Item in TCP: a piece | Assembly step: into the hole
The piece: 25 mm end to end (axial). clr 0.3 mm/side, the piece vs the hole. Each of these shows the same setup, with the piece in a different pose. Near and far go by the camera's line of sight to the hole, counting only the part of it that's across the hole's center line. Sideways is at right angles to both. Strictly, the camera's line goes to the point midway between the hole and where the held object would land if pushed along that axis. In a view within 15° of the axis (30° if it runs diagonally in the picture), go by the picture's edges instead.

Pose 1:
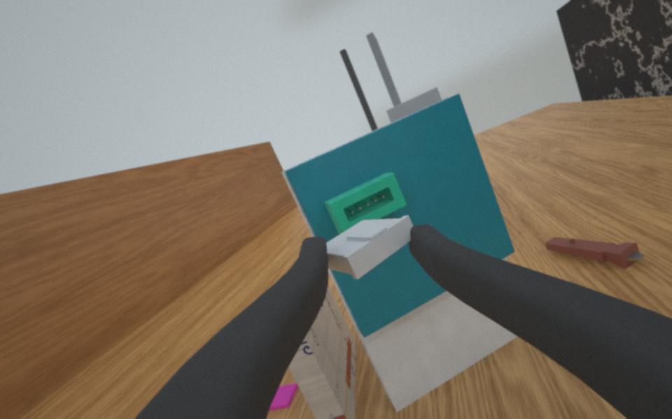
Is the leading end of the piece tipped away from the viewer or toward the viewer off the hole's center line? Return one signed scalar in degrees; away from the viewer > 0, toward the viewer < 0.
-12

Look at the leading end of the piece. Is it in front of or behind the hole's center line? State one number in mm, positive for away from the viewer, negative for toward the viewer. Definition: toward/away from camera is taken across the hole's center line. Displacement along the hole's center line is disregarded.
-14

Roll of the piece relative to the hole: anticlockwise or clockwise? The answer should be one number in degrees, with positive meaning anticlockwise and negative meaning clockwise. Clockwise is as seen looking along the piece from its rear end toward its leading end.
+1
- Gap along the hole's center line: 29 mm

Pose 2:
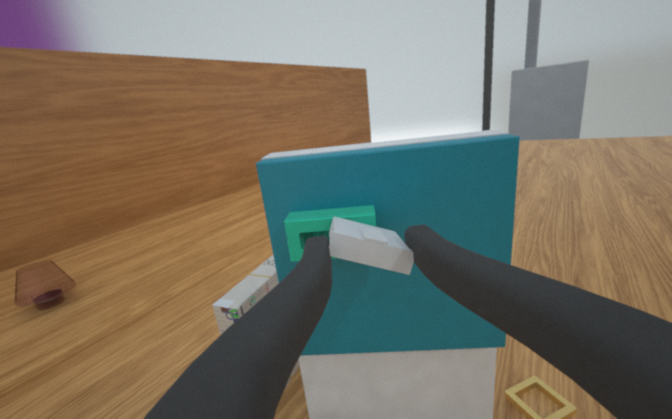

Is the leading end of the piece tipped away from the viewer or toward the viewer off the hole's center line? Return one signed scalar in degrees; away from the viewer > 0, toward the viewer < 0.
+8

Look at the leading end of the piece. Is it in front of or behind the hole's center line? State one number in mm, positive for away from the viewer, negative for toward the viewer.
-4

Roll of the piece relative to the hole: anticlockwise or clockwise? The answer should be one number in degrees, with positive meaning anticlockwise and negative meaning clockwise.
-21
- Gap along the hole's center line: 1 mm

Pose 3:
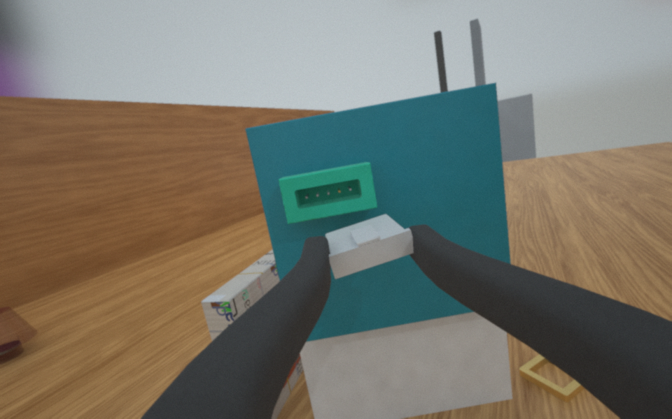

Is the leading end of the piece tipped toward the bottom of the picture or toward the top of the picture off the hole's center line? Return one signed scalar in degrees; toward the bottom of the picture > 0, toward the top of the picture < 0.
-1

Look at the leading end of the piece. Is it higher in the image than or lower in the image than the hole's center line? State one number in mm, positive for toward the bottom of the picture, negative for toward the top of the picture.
+14

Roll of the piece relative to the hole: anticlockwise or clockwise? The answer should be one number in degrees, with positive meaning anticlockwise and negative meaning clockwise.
+7

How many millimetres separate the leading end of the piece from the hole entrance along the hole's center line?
Hard to tell when looking along the axis: about 0 to 13 mm. A look from the side would help.
